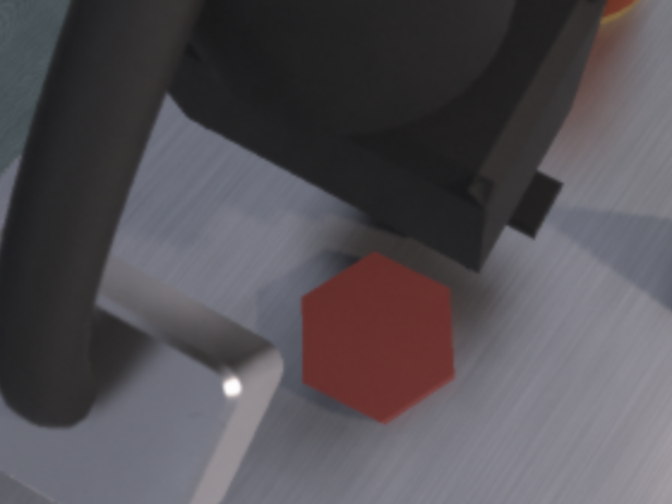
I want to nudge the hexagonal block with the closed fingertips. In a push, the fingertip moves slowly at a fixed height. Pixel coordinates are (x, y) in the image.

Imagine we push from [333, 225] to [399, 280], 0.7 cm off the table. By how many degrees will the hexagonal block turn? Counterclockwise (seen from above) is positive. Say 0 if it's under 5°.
-36
